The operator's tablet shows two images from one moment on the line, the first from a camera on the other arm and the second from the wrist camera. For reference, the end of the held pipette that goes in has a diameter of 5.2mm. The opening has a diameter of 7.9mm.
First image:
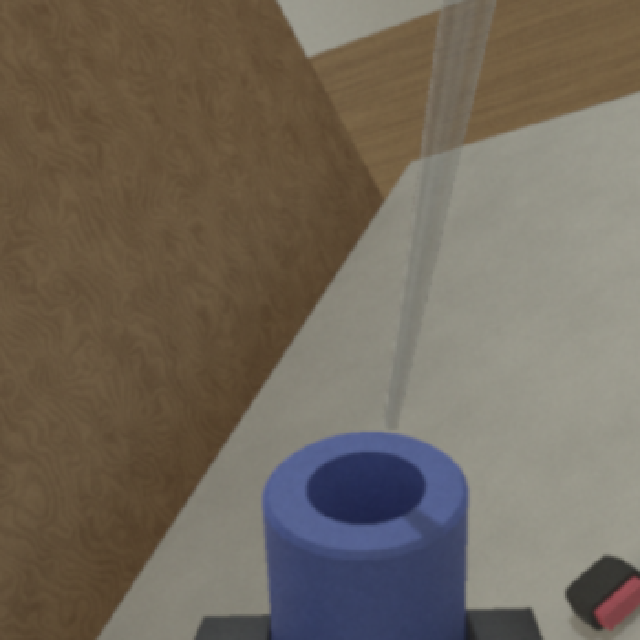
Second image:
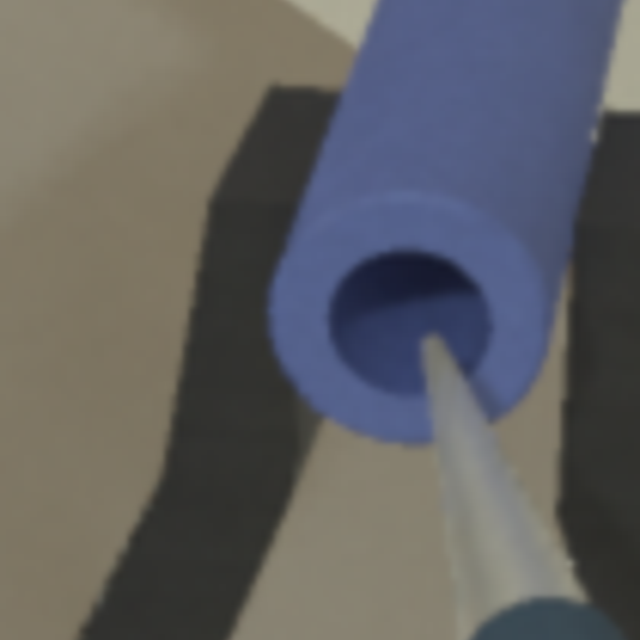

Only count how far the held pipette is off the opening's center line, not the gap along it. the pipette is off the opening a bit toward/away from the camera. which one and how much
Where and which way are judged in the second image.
toward, 1.2 mm
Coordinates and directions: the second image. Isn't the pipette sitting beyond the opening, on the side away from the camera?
No
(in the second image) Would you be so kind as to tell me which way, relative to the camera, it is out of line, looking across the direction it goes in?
Toward the camera
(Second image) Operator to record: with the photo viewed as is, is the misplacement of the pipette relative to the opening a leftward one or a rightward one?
Rightward
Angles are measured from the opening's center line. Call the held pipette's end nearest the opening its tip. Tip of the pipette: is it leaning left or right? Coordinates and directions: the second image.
Left.
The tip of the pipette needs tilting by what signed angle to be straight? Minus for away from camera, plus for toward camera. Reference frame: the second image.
+17°
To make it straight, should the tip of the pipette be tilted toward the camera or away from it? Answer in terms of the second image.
The tip should be tilted 17° toward the camera.
